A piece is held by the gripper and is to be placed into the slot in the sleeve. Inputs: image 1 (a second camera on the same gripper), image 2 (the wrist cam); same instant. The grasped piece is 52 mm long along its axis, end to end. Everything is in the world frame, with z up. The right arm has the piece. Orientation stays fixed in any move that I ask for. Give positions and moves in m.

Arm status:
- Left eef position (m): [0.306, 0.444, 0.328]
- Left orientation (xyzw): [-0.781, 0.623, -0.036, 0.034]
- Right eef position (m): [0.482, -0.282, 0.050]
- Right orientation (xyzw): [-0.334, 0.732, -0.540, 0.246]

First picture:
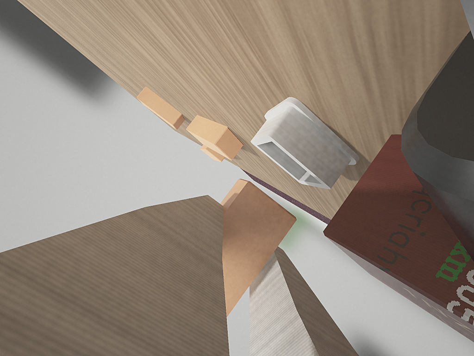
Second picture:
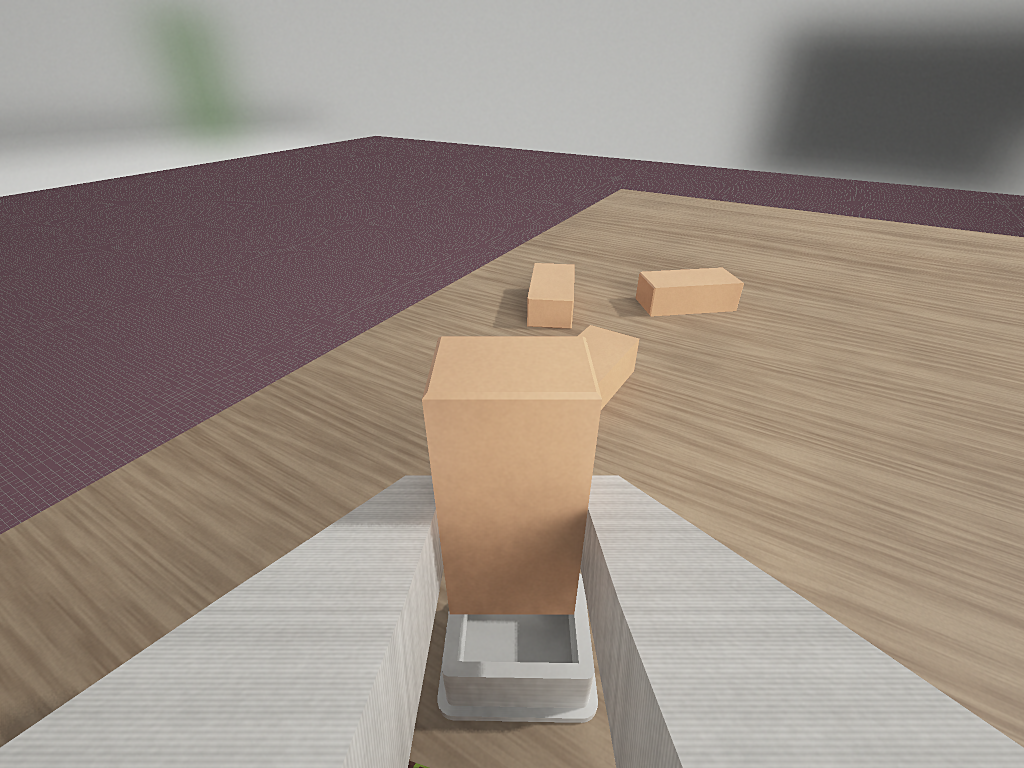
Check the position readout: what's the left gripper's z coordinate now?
0.328 m
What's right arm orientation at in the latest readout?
[-0.334, 0.732, -0.540, 0.246]
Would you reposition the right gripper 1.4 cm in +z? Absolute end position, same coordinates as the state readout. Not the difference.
[0.482, -0.282, 0.064]
